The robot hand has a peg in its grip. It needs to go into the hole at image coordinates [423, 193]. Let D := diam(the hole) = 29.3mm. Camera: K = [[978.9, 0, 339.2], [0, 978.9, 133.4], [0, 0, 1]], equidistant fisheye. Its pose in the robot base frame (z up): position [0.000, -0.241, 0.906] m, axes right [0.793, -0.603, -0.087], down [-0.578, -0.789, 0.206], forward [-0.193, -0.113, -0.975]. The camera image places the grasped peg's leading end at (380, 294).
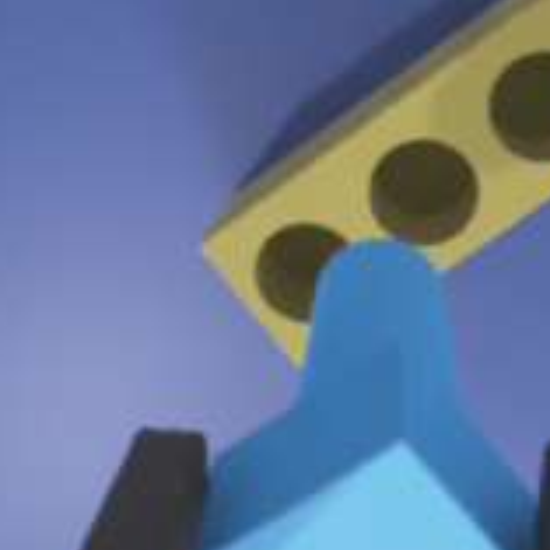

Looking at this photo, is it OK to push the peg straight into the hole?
No. Tilt the peg's rear end 2° to the left, pivoting on its tip. Shift the peg 8.5 mm to the right and 11.8 mm nearer to the camera. Then guide it straight in.

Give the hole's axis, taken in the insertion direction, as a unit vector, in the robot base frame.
[0.00, 0.00, -1.00]

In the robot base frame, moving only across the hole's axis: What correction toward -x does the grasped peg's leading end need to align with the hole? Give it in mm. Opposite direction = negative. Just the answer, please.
-14.1

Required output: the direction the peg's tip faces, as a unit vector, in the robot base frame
[-0.03, 0.02, -1.00]

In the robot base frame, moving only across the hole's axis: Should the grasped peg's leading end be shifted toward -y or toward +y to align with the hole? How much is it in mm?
+y, 3.5 mm

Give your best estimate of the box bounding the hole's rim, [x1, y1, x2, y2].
[367, 138, 479, 246]

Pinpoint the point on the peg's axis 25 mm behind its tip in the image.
(379, 340)

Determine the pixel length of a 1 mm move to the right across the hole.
3.8

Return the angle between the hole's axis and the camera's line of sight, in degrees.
15°

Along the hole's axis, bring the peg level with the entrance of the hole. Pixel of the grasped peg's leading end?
(388, 233)

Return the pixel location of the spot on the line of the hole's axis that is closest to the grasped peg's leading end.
(422, 247)

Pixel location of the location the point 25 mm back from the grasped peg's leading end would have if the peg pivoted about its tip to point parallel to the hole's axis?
(374, 340)
